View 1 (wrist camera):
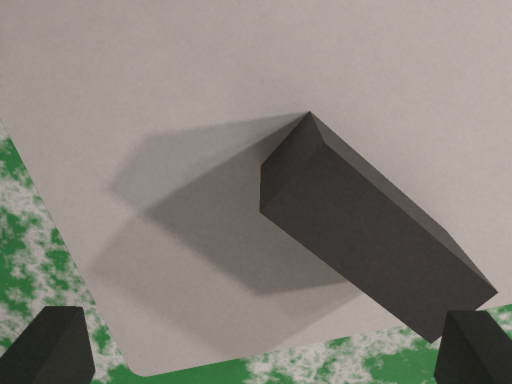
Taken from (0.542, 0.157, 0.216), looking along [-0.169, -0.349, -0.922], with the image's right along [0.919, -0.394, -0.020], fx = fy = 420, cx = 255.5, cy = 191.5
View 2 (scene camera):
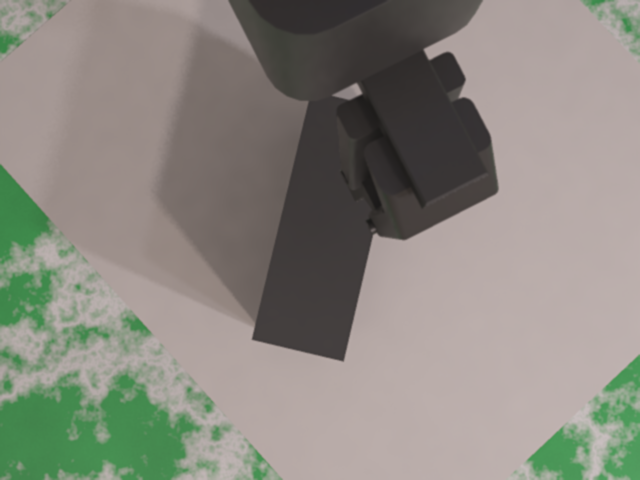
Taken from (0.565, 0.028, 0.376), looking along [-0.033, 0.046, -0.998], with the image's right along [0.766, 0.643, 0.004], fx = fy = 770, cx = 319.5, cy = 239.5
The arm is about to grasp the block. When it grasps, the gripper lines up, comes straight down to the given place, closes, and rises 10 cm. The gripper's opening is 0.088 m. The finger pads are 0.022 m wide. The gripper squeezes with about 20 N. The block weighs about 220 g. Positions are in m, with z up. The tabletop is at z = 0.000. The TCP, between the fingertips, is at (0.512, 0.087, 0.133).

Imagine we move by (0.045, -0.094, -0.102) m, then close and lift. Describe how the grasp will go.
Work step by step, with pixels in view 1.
Open fingertips: (326, 306) and (491, 308)
Their height above the table: 0.031 m
Way in: clear.
The fingers overlap it by 0.028 m from their tips.
They meet a corner or a slope.
That's too steep for friction to hold.
Answer: It slips out as the fingers close.
